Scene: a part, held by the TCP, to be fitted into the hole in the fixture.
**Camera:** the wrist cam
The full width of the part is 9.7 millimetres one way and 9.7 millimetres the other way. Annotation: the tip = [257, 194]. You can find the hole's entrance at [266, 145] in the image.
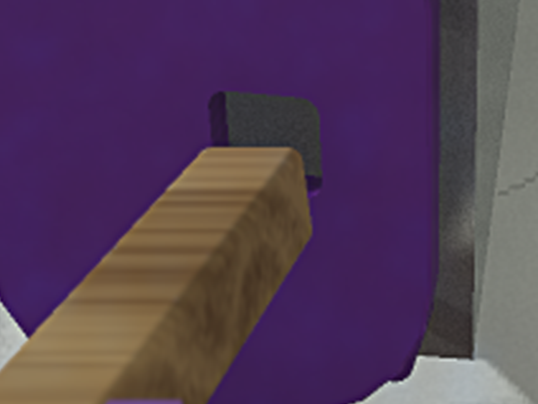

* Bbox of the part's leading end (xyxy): [199, 146, 314, 240]
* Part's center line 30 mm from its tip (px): [144, 342]
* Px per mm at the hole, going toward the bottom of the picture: 9.2
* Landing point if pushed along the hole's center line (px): [284, 154]
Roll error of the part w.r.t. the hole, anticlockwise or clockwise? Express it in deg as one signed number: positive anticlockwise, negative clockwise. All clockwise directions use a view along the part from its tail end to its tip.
+5
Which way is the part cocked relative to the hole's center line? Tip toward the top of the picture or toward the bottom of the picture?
Down
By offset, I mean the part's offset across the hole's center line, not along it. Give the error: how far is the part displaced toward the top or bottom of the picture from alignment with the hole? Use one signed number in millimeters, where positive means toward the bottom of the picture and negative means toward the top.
+1.0 mm
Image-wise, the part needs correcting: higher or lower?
Higher
